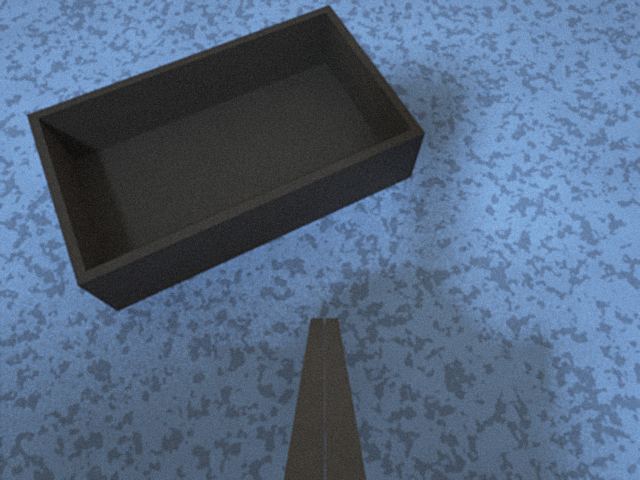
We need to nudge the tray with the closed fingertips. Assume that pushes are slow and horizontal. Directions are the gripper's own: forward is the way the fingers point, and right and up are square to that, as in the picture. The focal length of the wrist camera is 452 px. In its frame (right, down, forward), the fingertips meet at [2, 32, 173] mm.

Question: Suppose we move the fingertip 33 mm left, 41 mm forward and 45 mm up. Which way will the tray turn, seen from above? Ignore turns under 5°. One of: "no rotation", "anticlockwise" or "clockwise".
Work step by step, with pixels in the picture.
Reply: The push goes from [324, 323] to [248, 185].
In the picture, it goes mostly up.
The center of mass is at [232, 154]. Projected to the push's height, it's at [231, 150].
The push's line passes through the center of mass.
Pushing up, through the center of mass, slides it with almost no turn.
Answer: no rotation
